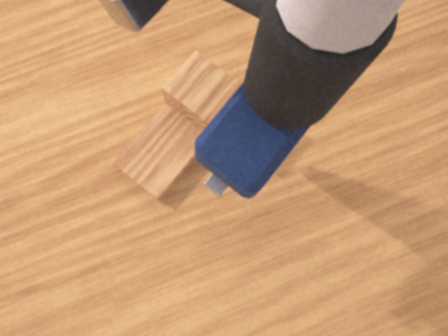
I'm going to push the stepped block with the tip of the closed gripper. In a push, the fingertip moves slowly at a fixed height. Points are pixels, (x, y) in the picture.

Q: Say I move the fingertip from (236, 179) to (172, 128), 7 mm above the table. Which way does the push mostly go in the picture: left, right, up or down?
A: left

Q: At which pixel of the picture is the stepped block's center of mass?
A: (190, 113)

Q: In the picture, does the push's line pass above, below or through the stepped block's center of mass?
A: Below it

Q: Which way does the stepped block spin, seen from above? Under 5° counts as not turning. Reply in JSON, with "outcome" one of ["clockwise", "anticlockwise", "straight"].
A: {"outcome": "clockwise"}
